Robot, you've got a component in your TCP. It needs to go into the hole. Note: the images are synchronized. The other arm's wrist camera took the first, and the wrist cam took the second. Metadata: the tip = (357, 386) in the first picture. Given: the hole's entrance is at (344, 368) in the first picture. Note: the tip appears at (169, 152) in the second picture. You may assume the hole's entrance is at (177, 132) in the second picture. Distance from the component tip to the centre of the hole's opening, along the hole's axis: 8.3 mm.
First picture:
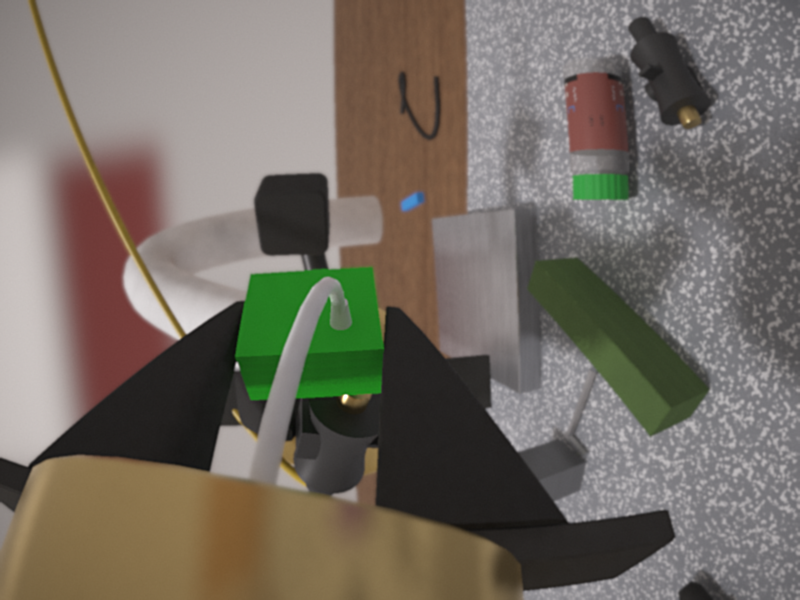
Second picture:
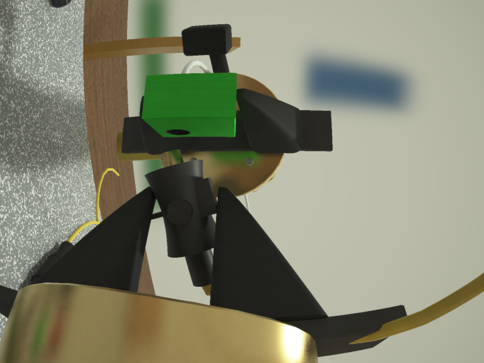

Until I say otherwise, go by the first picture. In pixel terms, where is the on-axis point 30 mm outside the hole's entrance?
(350, 428)
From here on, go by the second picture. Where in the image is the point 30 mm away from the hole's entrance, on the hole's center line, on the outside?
(175, 206)
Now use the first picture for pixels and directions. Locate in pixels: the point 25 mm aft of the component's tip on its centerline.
(338, 438)
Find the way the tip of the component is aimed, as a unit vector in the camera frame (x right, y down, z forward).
[0.30, -0.77, -0.57]
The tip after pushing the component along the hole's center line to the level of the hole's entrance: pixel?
(356, 367)
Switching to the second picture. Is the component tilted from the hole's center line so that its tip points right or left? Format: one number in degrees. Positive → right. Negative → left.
-16.3
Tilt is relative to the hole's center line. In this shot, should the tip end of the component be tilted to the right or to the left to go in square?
It should be tilted to the right.
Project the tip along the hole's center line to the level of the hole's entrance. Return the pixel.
(170, 132)
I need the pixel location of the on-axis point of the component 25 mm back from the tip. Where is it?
(185, 212)
